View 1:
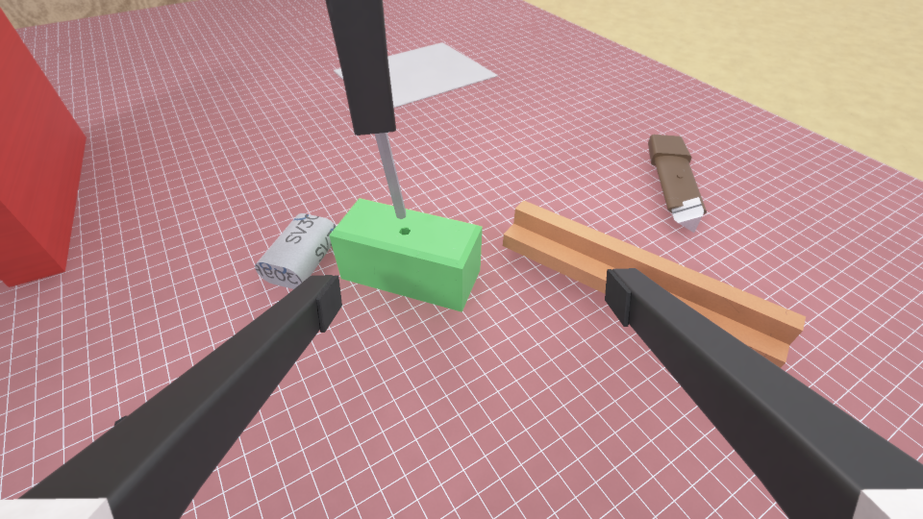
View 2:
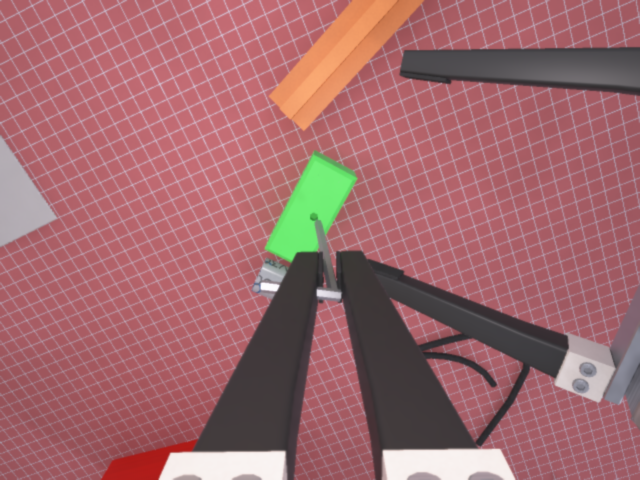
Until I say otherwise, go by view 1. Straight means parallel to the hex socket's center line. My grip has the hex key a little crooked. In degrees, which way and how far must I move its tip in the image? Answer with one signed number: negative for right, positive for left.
5°

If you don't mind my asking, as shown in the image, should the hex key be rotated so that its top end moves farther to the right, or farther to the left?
Its top end should move 5° farther to the right.

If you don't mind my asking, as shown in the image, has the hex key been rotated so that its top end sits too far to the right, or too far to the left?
Its top end sits 5° too far to the left.

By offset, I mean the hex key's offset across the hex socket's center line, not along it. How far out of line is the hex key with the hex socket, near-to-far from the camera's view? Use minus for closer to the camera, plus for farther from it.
-2 mm

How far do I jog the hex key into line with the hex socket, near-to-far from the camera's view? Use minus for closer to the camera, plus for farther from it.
+2 mm

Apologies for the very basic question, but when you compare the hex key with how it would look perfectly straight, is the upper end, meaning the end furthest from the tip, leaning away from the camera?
No

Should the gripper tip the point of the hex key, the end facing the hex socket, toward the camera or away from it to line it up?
Toward the camera

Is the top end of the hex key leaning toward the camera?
Yes
